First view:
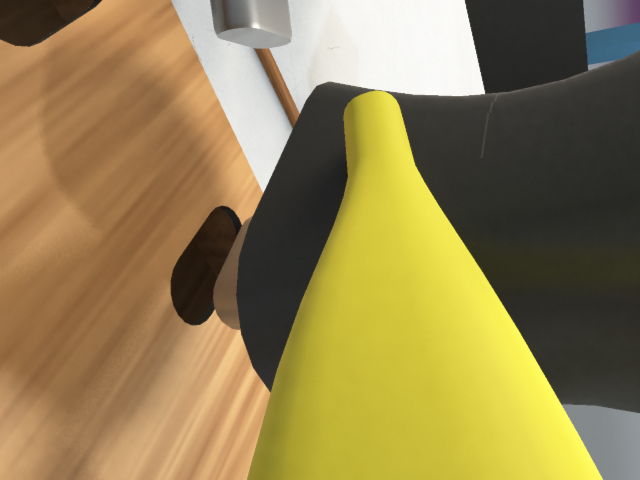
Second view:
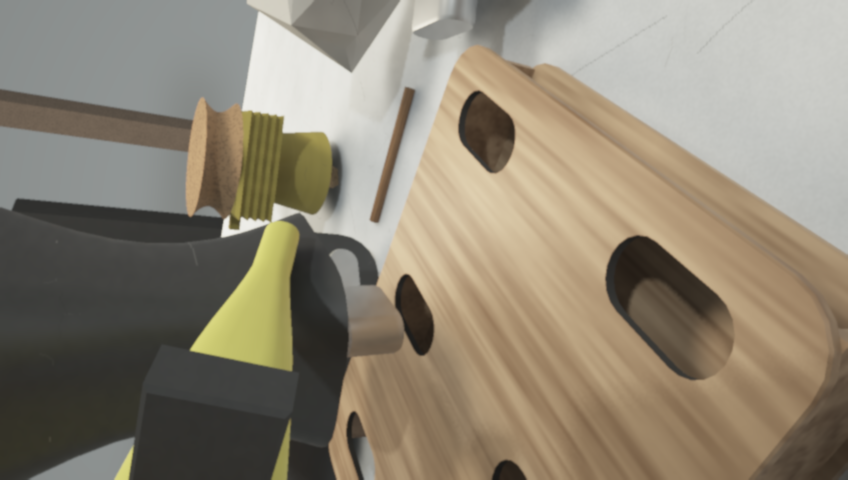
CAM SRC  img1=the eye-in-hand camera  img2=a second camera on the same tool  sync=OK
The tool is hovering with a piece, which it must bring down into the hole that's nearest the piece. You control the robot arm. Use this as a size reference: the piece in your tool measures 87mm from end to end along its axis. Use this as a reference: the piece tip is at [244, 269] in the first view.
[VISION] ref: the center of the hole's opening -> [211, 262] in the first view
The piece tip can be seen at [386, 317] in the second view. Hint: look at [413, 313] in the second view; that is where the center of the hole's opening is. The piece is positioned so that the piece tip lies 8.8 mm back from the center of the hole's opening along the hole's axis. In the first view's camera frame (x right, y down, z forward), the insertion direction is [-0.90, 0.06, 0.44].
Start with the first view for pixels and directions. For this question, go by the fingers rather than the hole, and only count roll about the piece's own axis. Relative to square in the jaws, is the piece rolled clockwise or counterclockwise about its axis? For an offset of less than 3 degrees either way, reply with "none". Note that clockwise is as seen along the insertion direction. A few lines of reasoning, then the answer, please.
Across its tip, its midline runs from [222, 321] to [264, 224]
Square in the fingers, that would run from [217, 315] to [268, 230]
So it's rolled about 8° counterclockwise
=> counterclockwise
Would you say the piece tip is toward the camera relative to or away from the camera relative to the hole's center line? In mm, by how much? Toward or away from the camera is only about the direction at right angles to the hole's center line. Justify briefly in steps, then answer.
The first view: tip at [244, 269], hole at [211, 262]
The second view: tip at [386, 317], hole at [413, 313]
Let g be the gap along the axis, d the offset away from the first view's camera, and s the offset downward in the first view
s ≈ 1.6 mm
In the first view it looks 6.0 mm out along the axis: 0.8 g + 0.6 d - 0.01 s = 6.0
In the second view it looks 1.3 mm across the axis (down is positive): -0.98 d - 0.18 s = 1.3
Solving: g = 8.7 mm, d = -1.6 mm
=> toward, 1.6 mm
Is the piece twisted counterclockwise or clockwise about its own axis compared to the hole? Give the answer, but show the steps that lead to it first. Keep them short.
Across its tip, its midline runs from [222, 321] to [264, 224]
Matched to the hole, that would run from [217, 315] to [268, 230]
So it's rolled about 8° counterclockwise
=> counterclockwise
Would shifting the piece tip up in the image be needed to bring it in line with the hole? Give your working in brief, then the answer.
Tip at [244, 269], hole at [211, 262]
Gap along the axis ≈ 8.8 mm
Pushed straight in, it lands at [206, 271]
Its miss has a component of 8.3 px down in the image
Scale that way ≈ 5.16 px/mm
Offset = 8.3 / 5.16 = 1.6 mm
=> yes
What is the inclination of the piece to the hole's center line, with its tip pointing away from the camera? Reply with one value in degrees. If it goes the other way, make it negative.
4
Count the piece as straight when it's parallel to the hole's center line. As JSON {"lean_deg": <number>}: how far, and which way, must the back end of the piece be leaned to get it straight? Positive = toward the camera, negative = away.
{"lean_deg": -4}
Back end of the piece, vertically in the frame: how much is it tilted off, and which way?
2°, up
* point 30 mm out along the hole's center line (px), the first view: [352, 255]
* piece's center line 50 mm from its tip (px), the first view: [523, 243]
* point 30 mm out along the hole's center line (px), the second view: [307, 310]
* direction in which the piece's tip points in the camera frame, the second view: [0.89, 0.00, 0.46]
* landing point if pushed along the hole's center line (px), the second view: [416, 318]
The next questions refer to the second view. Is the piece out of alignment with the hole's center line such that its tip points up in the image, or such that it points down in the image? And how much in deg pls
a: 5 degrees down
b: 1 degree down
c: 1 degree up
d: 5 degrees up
d
